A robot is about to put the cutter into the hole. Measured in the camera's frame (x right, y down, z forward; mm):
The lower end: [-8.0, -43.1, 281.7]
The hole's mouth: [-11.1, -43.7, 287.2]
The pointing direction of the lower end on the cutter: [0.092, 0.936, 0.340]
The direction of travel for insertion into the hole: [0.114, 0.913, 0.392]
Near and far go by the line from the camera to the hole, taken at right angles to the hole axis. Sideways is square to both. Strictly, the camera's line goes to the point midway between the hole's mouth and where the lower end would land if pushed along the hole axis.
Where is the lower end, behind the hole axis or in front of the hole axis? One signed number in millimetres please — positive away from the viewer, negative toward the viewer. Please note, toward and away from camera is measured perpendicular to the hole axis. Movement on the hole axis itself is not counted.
-5.5
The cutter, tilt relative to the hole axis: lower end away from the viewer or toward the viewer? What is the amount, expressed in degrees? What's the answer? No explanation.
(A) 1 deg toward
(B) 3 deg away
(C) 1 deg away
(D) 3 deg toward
D
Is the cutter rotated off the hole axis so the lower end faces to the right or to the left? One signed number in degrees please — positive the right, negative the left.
-1
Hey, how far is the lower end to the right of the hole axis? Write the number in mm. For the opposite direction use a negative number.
3.0
